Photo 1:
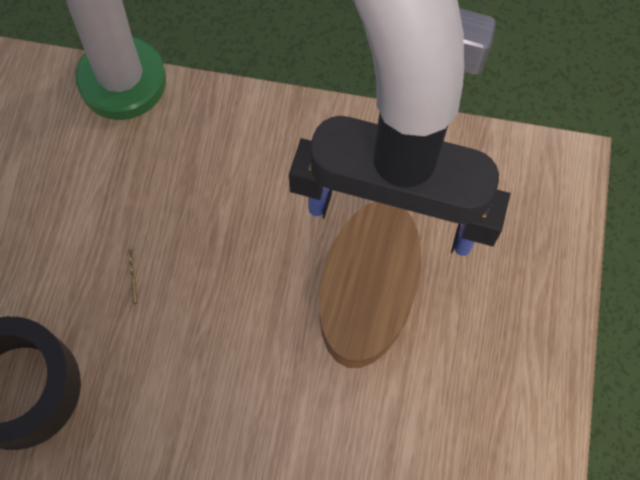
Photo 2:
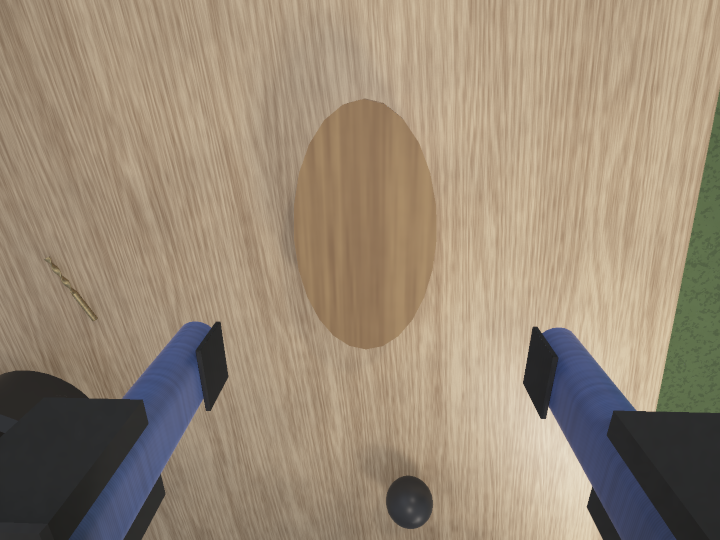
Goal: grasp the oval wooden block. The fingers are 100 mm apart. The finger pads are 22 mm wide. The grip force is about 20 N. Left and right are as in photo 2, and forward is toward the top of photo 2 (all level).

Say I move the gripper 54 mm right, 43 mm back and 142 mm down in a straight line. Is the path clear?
No
